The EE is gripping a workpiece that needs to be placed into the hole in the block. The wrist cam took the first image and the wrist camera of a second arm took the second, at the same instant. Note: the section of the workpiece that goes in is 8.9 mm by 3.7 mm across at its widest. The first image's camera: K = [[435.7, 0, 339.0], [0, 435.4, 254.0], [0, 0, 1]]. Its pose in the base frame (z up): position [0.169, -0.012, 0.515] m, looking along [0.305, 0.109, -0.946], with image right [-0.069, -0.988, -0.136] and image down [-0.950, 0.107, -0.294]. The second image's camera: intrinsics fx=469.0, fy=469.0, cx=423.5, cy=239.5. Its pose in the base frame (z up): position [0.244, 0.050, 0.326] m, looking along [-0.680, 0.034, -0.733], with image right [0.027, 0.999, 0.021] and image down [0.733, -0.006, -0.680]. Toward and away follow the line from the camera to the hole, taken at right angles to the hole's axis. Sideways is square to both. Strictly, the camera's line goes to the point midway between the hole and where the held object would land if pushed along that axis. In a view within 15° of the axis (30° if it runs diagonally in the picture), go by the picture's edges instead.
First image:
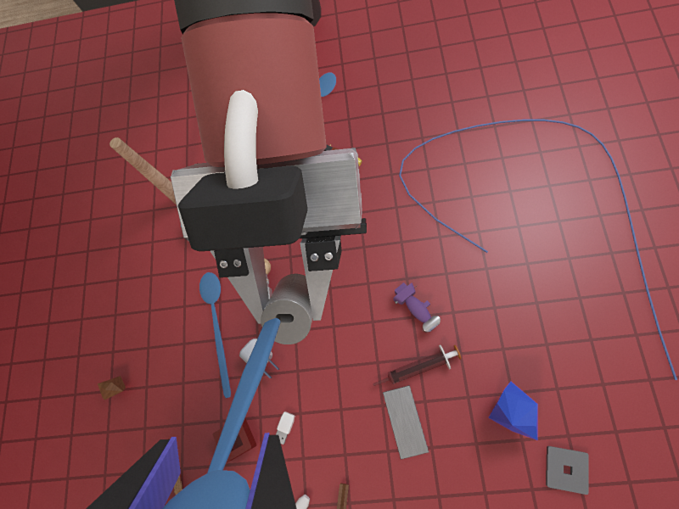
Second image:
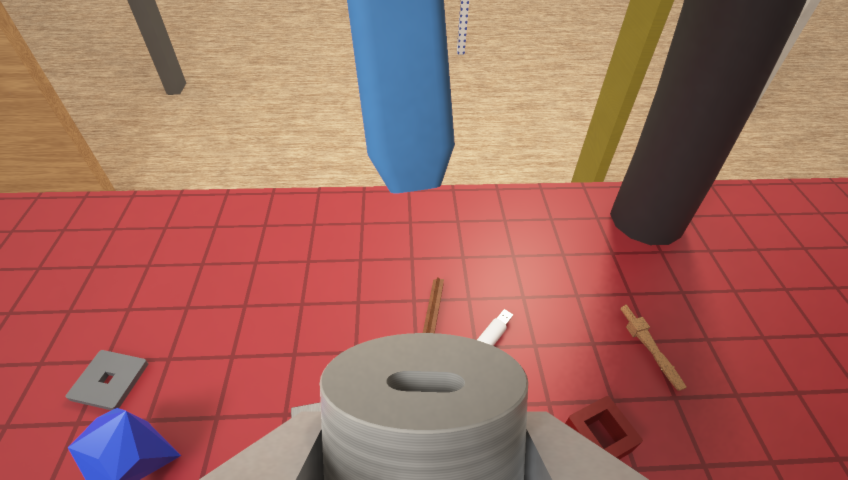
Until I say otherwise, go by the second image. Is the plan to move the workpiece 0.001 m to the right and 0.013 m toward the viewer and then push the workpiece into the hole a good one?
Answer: Not yet. That move goes the wrong way. Swing the workpiece's back end 6° to the right and 7° away from the viewer, pivoting on its leading end. Twist it 16° clockwise, as seen from its back end. Move the workpiece 0.001 m to the right and 0.013 m away from the viewer. Then push it straight in.

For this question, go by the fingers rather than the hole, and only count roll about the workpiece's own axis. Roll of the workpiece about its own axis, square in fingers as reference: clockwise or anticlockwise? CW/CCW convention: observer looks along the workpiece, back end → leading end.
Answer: Anticlockwise

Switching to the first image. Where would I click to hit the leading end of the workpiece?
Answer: (273,321)

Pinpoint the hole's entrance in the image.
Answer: (284,318)

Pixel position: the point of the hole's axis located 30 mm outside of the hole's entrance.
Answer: (273,344)

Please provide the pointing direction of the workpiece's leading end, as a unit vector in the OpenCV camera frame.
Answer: [-0.02, -0.20, 0.98]

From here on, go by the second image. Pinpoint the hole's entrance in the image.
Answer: (425,381)

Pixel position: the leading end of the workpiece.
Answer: (415,188)

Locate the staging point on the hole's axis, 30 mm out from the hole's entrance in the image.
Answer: (425,165)

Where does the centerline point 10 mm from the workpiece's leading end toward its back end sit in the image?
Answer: (405,86)

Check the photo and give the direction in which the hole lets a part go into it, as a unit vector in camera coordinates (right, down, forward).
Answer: [0.00, 0.98, 0.19]

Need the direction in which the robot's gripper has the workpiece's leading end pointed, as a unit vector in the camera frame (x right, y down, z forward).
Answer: [0.10, 0.95, 0.31]

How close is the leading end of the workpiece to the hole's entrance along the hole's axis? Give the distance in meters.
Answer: 0.028 m

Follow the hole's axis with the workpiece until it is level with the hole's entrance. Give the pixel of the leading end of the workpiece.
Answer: (416,435)

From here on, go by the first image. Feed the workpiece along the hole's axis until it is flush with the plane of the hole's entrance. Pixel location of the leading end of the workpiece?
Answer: (283,298)
